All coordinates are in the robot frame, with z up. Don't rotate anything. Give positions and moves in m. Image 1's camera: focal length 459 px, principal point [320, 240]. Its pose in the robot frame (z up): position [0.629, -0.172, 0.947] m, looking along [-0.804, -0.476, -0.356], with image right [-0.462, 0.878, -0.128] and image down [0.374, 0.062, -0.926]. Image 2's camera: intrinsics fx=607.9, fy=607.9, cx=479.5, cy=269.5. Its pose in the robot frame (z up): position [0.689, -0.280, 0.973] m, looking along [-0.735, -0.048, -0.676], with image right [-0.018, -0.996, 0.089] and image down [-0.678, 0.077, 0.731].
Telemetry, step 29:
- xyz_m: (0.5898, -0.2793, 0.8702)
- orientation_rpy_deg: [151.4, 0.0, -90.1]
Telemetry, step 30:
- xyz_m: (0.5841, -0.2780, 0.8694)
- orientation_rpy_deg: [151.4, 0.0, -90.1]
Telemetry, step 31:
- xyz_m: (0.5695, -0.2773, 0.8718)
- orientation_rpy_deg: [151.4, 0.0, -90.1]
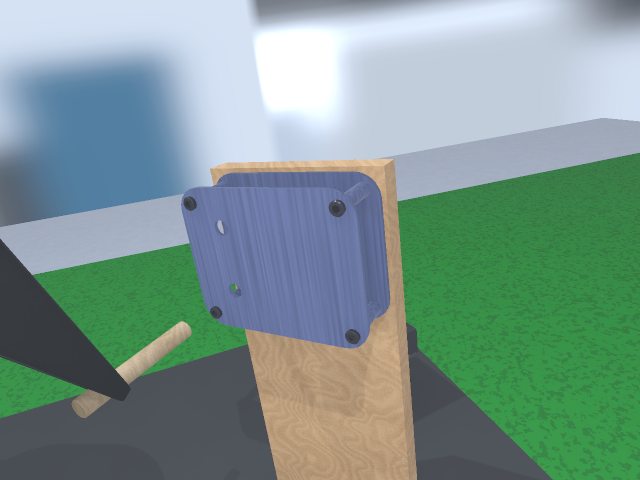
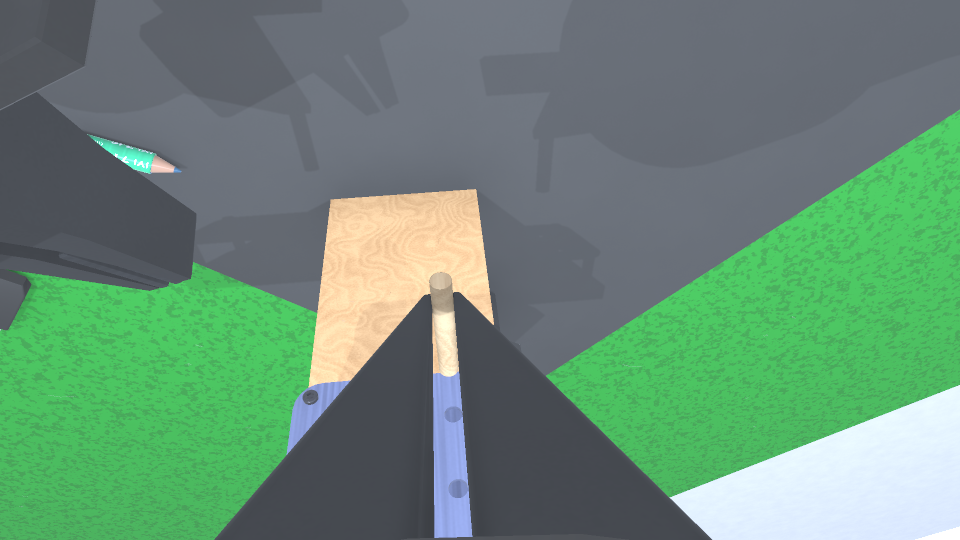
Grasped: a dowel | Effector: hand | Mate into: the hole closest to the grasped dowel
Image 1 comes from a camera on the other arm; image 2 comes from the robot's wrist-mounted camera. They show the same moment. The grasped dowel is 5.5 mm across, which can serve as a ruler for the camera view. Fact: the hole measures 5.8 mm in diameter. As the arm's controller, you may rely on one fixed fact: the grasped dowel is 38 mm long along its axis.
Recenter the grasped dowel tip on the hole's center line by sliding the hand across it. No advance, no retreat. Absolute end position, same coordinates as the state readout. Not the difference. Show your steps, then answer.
Now at (0.5695, -0.2773, 0.8718)
Move by (0.0000, 0.0000, 0.0001)
x: 0.5695 + 0.0000 = 0.5695
y: -0.2773 + 0.0000 = -0.2773
z: 0.8718 + 0.0001 = 0.8719
Answer: (0.5695, -0.2773, 0.8719)

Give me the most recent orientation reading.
[151.4, 0.0, -90.1]

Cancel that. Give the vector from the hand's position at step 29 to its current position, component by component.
(-0.0203, 0.0020, 0.0016)

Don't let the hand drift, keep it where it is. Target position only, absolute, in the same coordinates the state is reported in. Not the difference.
(0.5695, -0.2773, 0.8718)
